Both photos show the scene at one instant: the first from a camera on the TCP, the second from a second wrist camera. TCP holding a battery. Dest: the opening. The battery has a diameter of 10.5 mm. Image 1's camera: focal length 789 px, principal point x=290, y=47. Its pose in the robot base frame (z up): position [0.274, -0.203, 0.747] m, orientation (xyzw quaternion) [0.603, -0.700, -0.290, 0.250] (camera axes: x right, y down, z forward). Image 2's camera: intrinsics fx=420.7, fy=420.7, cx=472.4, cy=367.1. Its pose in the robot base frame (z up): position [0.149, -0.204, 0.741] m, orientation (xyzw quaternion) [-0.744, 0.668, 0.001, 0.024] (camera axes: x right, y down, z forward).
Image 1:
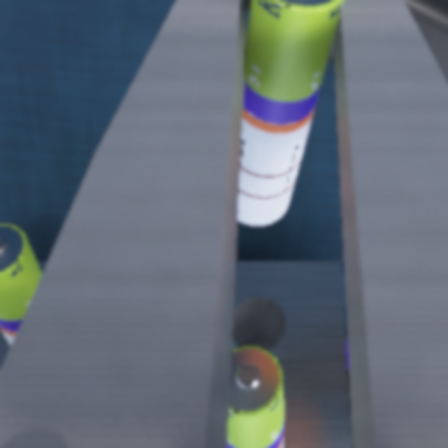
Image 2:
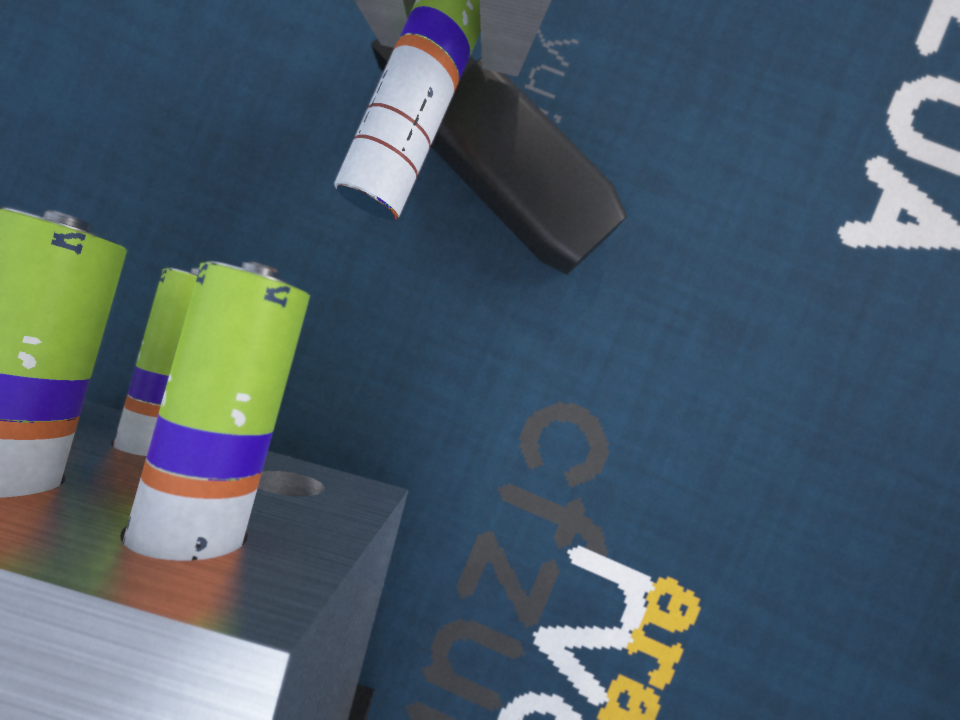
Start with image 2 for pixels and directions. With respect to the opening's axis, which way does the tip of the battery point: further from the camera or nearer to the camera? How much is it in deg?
Further, 3.3 degrees

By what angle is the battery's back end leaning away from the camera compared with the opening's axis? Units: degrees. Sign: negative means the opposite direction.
-3.3

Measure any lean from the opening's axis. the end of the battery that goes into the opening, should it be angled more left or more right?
right

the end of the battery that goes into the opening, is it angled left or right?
left

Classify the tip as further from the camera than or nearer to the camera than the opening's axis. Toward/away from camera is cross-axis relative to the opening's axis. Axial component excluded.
Nearer

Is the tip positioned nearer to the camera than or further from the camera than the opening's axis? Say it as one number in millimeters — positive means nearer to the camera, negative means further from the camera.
+1.7
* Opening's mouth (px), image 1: x=257, y=324
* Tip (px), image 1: x=254, y=196
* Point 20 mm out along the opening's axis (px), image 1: x=254, y=271
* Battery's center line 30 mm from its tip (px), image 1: x=283, y=62
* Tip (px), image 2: x=366, y=203
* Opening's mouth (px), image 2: x=288, y=483
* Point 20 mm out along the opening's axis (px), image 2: x=321, y=359
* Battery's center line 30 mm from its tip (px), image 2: x=443, y=29
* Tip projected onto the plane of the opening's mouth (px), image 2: x=289, y=486
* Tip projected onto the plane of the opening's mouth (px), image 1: x=262, y=331
